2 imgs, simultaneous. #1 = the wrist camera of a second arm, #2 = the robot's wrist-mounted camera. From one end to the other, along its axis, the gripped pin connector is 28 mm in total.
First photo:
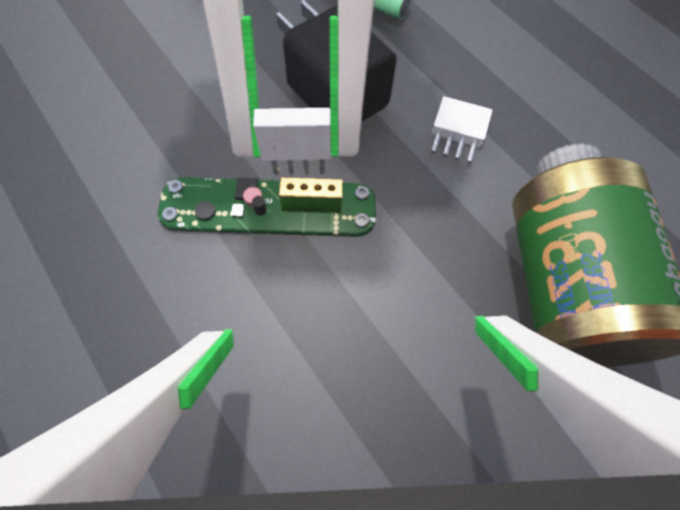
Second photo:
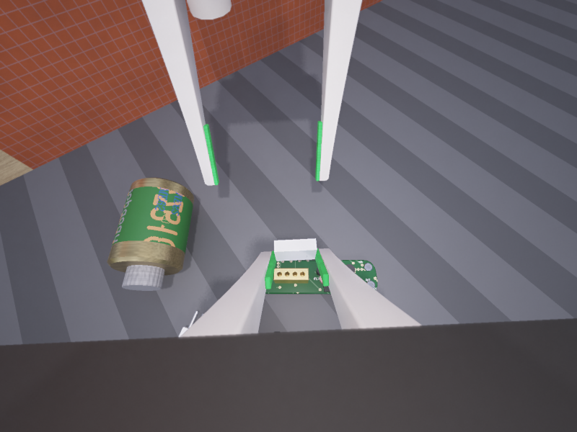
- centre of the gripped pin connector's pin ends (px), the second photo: [295, 260]
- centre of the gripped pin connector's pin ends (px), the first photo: [299, 172]
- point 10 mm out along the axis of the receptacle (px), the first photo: [310, 171]
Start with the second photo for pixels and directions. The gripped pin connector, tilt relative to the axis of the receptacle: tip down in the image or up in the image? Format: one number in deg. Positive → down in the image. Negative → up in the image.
1
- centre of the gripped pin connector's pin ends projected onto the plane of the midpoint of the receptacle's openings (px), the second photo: [295, 267]
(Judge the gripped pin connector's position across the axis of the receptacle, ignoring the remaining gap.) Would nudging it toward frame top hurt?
Yes
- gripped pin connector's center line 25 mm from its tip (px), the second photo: [295, 246]
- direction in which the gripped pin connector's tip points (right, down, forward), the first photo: [0.00, 0.41, 0.91]
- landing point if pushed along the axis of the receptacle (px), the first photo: [301, 197]
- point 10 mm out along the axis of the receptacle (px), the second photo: [290, 270]
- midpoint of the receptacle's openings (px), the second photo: [290, 273]
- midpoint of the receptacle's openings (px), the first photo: [311, 187]
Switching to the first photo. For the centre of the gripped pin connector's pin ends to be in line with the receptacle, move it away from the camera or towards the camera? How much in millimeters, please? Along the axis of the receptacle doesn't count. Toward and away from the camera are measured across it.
away, 4.1 mm
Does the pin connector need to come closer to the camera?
No.
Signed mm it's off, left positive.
3.7 mm
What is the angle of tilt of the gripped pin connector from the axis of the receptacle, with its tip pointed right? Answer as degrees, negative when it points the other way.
1
